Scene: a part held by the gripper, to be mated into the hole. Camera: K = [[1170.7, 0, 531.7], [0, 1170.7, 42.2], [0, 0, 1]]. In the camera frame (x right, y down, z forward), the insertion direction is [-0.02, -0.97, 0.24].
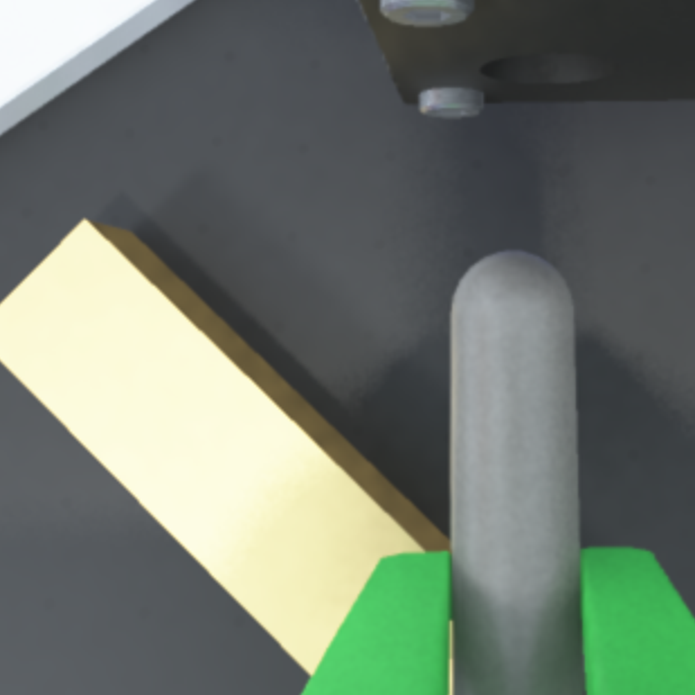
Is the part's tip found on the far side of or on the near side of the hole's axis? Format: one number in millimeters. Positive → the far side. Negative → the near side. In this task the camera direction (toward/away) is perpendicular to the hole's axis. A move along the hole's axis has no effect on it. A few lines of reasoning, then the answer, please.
Tip at (511, 251), hole at (549, 69)
Gap along the axis ≈ 16.2 mm
Pushed straight in, it lands at (509, 87)
Its miss has a component of 17.0 px to the far side
Scale that way ≈ 2.15 px/mm
Offset = 17.0 / 2.15 = 7.9 mm
=> 7.9
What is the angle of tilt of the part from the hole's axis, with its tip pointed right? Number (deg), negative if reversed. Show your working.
Tip at (511, 251)
30 mm back along its center line: (516, 588)
If it were straight, that would be at (516, 588)
The difference has a component of 0.0 px right
At about 11.06 px/mm, that's 0.0 / 11.06 = 0.0 mm
Its back end leans asin(0.0 / 30) = 0° that way
=> 0
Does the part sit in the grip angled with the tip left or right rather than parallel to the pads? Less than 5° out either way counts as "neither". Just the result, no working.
neither
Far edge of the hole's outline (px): (548, 83)
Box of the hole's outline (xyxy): [480, 53, 619, 83]
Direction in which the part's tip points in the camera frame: [-0.02, -0.97, 0.24]
